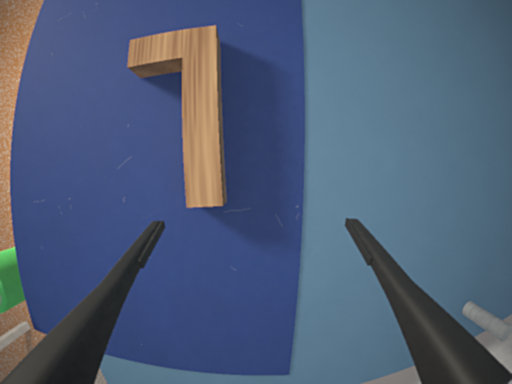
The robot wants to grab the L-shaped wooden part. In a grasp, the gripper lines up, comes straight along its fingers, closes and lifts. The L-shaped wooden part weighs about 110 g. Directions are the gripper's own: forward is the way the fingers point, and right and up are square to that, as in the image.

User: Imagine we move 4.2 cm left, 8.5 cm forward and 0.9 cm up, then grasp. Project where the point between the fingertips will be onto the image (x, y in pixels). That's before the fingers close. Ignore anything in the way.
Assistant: [203, 162]

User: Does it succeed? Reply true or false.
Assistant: true
